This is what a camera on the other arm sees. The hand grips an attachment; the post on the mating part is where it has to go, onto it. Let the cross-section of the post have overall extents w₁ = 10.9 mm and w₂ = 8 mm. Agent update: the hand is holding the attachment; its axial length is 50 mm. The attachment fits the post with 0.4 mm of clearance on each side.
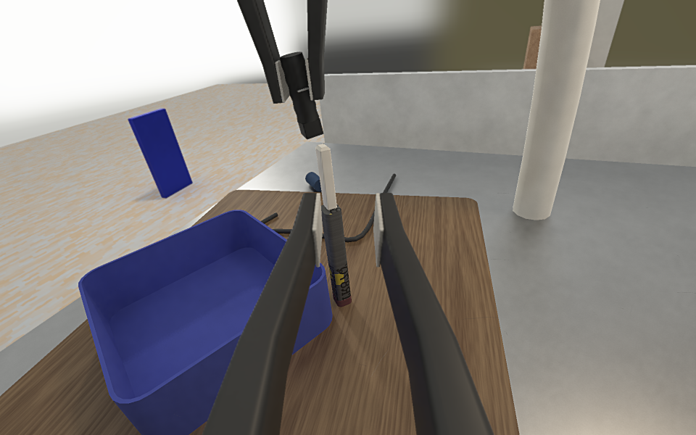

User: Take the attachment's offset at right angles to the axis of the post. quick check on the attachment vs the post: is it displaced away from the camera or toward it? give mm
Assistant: toward the camera, 4 mm

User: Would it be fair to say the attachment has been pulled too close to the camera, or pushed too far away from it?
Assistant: pulled

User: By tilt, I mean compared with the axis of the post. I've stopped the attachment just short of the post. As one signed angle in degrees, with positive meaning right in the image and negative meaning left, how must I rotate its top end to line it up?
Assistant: 6.7°

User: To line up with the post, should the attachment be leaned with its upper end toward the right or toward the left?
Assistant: Its upper end should be leaned toward the right.

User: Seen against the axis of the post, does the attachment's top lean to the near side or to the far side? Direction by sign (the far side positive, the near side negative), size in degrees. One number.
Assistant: -2.4

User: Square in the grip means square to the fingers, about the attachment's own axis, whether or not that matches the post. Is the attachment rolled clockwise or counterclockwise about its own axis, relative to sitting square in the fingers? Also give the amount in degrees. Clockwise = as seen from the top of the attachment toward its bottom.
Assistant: Counterclockwise, 22.6 degrees
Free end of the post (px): [322, 145]
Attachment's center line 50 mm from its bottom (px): [291, 55]
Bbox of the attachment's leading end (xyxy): [300, 128, 324, 139]
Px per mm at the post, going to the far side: 0.5
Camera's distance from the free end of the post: 24.1 cm
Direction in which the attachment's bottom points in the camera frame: [0.19, 0.80, 0.56]
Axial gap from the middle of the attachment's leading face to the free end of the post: 11 mm
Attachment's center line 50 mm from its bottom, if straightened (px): [300, 53]
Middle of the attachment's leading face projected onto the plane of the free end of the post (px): [314, 148]
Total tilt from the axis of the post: 7.2 degrees
